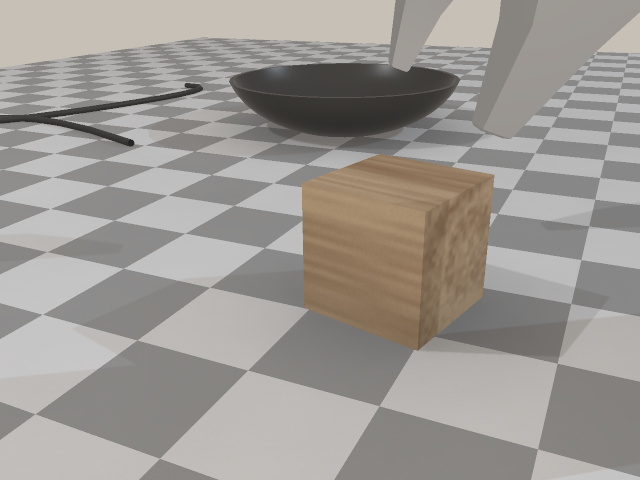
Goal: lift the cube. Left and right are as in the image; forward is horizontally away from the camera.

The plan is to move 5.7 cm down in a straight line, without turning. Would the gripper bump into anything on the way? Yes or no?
No
